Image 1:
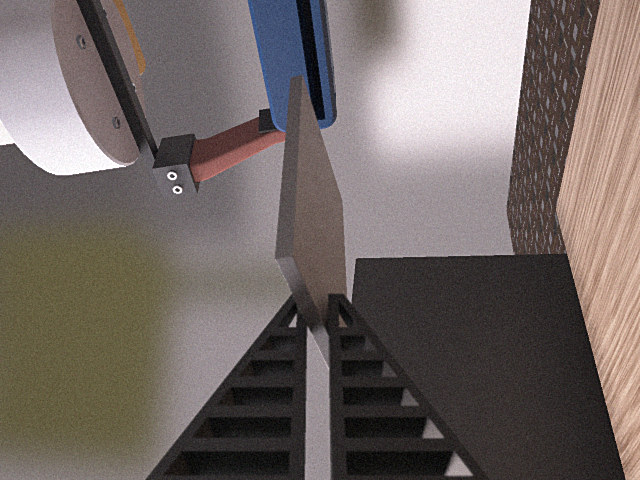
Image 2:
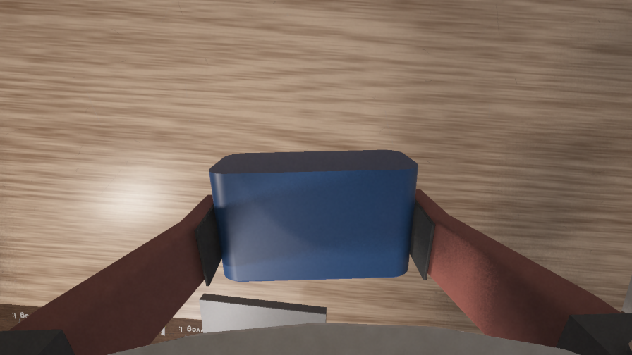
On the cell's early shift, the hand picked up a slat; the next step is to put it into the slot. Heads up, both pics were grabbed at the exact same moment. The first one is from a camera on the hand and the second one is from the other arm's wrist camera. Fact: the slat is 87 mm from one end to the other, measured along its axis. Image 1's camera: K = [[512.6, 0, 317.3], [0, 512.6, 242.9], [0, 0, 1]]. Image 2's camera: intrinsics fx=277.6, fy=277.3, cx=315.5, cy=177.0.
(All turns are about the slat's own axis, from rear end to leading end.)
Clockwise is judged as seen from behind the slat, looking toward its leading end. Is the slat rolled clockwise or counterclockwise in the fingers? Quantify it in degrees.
counterclockwise, 16°
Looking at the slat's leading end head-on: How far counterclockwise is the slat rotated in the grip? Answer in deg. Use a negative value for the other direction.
-16
